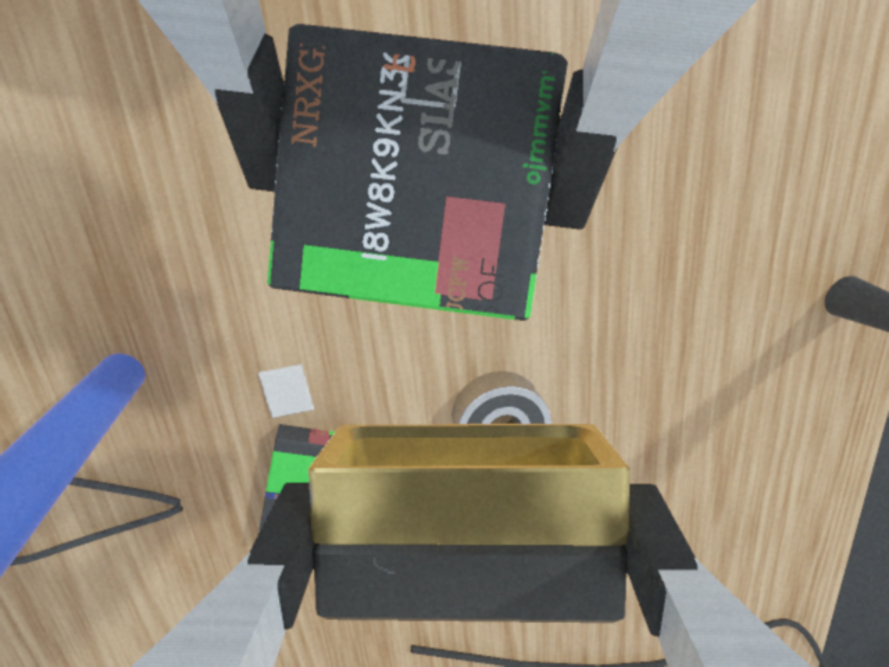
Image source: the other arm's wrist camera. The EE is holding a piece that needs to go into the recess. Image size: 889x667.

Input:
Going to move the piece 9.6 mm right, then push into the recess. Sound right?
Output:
No. Tilt the piece's rear end 8° left, pivoting on its leading end. Then make that move, and guide it straight in.

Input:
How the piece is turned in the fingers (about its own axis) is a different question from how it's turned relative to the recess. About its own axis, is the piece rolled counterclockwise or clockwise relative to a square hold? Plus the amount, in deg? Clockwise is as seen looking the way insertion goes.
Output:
0°
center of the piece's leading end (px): [401, 301]
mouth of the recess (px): [466, 443]
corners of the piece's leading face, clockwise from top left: [266, 288], [294, 284], [518, 313], [527, 321]
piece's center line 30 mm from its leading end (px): [425, 96]
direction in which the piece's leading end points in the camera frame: [-0.12, 0.98, 0.13]
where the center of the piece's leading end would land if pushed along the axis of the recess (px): [405, 444]
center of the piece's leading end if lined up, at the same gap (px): [464, 300]
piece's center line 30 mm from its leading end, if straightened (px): [395, 94]
